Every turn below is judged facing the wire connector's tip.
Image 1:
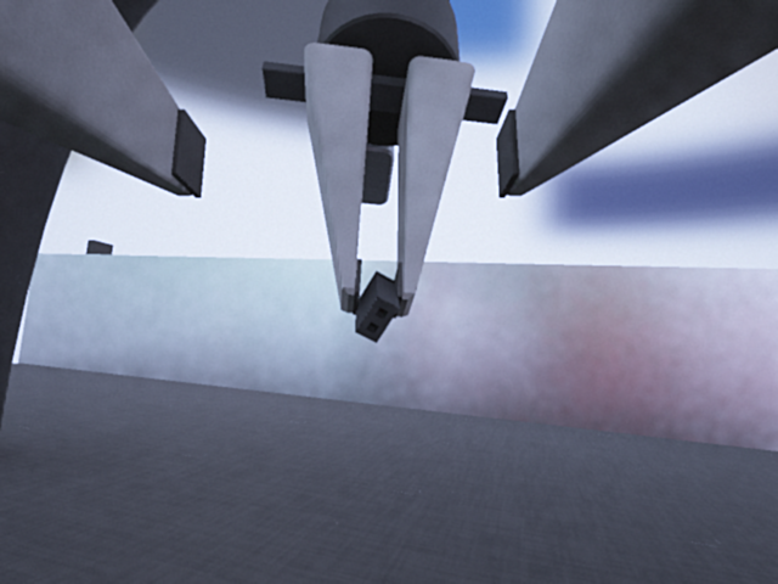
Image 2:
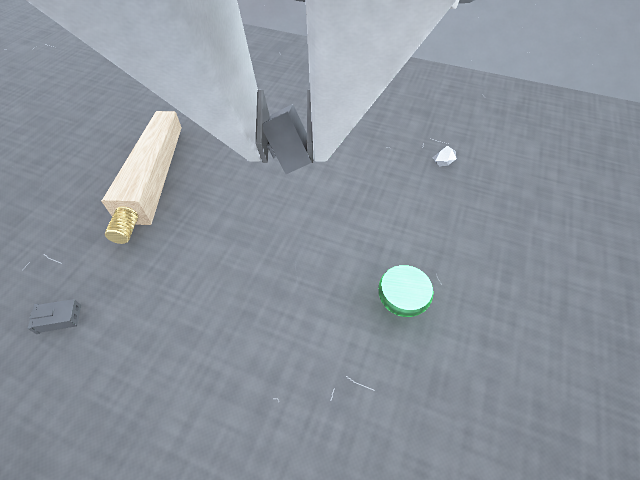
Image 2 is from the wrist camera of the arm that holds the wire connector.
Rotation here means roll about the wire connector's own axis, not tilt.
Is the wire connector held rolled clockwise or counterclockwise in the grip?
clockwise
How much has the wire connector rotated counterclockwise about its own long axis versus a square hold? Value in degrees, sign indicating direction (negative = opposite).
-25
